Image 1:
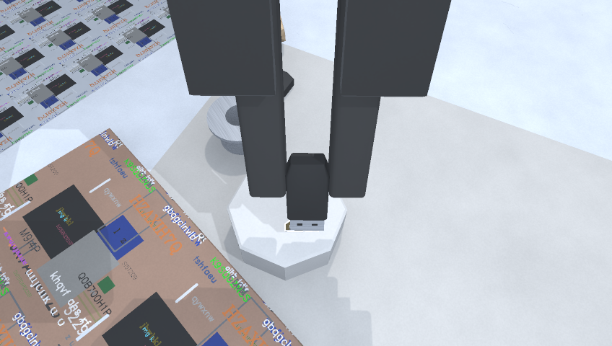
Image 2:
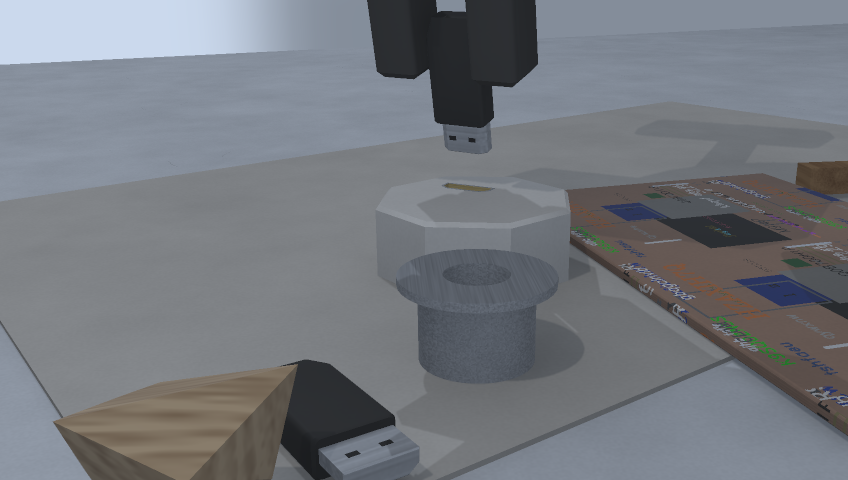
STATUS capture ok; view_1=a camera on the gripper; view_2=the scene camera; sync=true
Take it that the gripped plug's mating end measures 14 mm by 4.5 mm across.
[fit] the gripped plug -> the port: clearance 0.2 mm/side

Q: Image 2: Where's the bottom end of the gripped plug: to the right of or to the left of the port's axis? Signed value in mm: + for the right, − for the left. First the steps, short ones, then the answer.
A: Tip at (466, 149), port at (466, 187)
Gap along the axis ≈ 10.1 mm
Pushed straight in, it lands at (467, 183)
Its miss has a component of 0.6 px to the right
Scale that way ≈ 3.44 px/mm
Offset = 0.6 / 3.44 = 0.2 mm
Final answer: 0.2
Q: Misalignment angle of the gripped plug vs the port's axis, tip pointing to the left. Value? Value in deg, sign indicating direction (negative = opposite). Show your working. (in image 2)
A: Tip at (466, 149)
30 mm back along its center line: (458, 49)
If it were straight, that would be at (466, 44)
The difference has a component of 8.6 px to the left
At about 3.61 px/mm, that's 8.6 / 3.61 = 2.4 mm
Its rear end leans asin(2.4 / 30) = 5° that way, so its tip points to the right
Final answer: -5
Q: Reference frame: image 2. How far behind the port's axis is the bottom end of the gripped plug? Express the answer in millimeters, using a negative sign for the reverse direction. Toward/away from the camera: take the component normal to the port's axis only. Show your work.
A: Image 2: tip at (466, 149), port at (466, 187)
Image 1: tip at (307, 226), port at (301, 225)
Let g be the gap along the axis, d the offset away from image 2's camera, and s the offset to the right in image 2
s ≈ 0.2 mm
In image 2 it looks 11.0 mm out along the axis: 0.97 g + 0.24 d = 11.0
In image 1 it looks -0.3 mm out along the axis: 0.41 g - 0.81 d - 0.43 s = -0.3
Solving: g = 10.0 mm, d = 5.3 mm
Final answer: 5.3
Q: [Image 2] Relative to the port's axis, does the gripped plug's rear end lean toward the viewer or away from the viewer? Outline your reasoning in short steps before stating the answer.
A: If it were straight, the gripped plug would be seen about 78° from end-on
It's seen about 66° from end-on
Its rear end leans 78 - 66 = 12° toward the viewer, so its tip points away from the viewer
Final answer: Toward
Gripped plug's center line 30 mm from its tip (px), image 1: (307, 177)
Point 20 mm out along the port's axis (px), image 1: (302, 205)
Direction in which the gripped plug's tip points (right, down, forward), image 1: [0.00, 0.70, 0.71]
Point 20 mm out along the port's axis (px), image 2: (466, 118)
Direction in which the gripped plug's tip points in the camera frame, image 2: [0.10, 0.86, 0.49]
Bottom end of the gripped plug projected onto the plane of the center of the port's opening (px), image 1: (306, 235)
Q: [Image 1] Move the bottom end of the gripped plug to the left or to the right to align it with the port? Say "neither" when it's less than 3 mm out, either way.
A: neither
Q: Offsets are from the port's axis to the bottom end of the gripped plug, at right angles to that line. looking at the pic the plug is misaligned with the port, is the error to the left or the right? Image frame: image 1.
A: to the right
